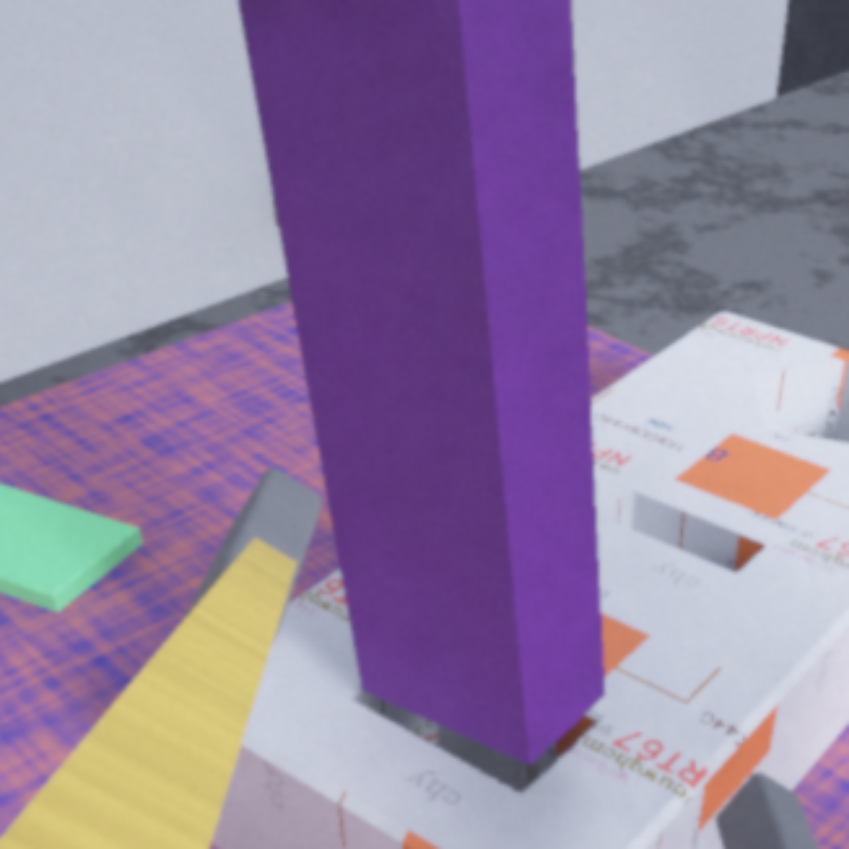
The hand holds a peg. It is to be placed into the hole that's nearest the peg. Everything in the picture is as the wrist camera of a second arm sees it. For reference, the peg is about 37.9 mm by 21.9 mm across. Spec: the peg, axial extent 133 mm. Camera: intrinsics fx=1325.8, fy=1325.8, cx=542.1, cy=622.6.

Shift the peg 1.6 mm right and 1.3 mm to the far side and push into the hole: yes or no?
No. That move goes the wrong way. Tilt the peg's top 5° right and 4° to the near side, pivoting on its lower end. Shift the peg 1.6 mm left and 1.3 mm to the far side. Then slide it straight in.
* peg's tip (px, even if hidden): (482, 698)
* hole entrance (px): (474, 705)
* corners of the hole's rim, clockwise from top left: (351, 695), (432, 632), (598, 716), (521, 789)
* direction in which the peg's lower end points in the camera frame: [0.07, 0.82, 0.57]
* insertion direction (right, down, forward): [-0.02, 0.78, 0.63]
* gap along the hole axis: 3.0 mm
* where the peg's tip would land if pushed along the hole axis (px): (482, 710)
